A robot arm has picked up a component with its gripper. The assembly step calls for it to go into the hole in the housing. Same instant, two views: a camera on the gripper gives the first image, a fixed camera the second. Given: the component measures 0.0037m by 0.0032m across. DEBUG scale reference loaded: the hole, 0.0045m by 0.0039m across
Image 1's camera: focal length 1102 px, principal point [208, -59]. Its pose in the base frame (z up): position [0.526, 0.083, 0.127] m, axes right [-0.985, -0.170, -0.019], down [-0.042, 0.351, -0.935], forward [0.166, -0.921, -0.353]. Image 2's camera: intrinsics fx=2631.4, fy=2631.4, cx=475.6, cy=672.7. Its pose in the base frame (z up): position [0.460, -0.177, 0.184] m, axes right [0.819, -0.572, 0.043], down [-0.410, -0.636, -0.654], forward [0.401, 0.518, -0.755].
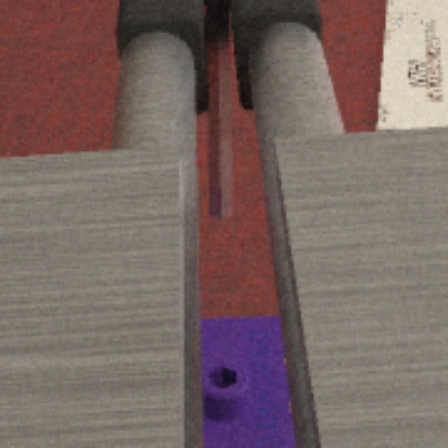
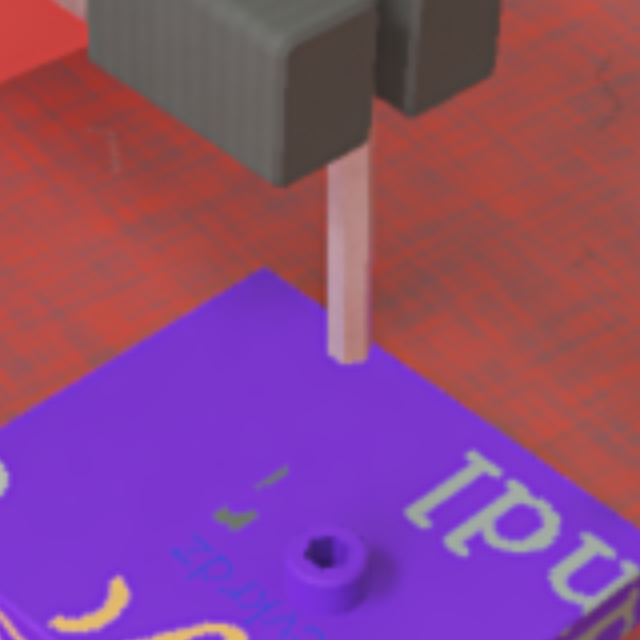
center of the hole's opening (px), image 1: [223, 377]
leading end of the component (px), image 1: [221, 212]
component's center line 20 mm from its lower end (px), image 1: [218, 82]
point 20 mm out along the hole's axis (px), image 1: [221, 261]
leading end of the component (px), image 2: [349, 351]
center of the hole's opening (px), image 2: [327, 552]
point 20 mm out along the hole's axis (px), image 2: [327, 387]
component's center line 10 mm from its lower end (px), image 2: [350, 256]
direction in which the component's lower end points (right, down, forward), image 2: [-0.04, 0.65, 0.76]
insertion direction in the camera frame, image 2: [-0.04, 0.65, 0.76]
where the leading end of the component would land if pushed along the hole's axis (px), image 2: [347, 569]
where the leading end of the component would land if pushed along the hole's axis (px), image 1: [223, 363]

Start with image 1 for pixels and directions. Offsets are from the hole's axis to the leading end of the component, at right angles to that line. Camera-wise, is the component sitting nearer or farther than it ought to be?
farther

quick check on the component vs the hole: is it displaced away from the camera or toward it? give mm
away from the camera, 3 mm

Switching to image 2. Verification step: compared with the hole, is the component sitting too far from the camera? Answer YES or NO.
NO

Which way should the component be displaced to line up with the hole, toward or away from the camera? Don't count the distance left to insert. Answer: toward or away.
away

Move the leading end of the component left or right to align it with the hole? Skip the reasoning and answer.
left
